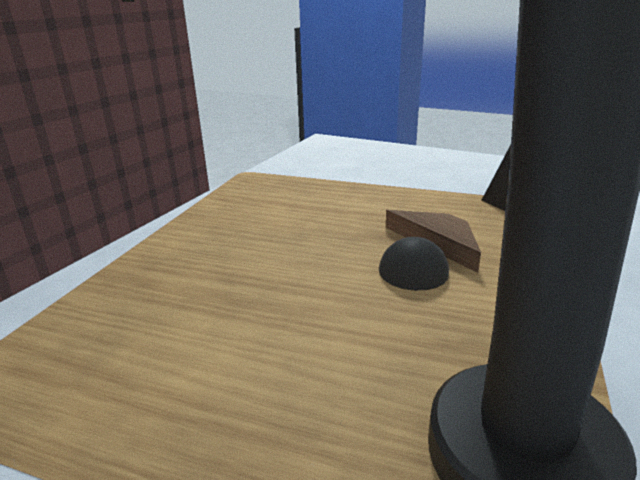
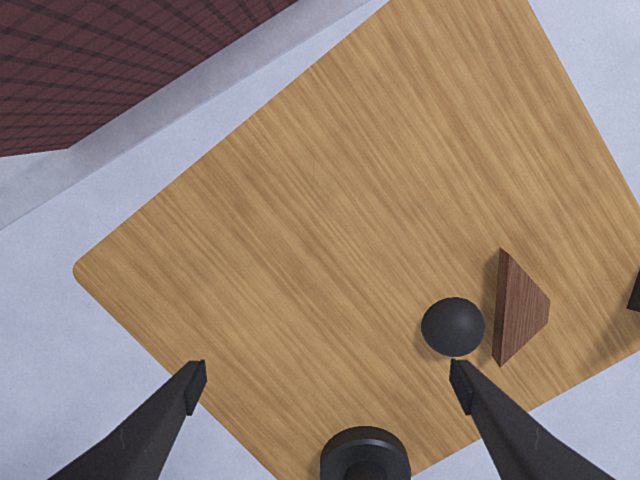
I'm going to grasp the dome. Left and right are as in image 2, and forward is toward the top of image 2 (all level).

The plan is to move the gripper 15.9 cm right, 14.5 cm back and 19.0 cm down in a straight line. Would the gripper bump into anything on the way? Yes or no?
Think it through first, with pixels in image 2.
Path of the gripper's tip: [327, 369] to [499, 381]
Height above the table: 20.0 cm to 1.1 cm
Nothing is in the way.
Answer: No
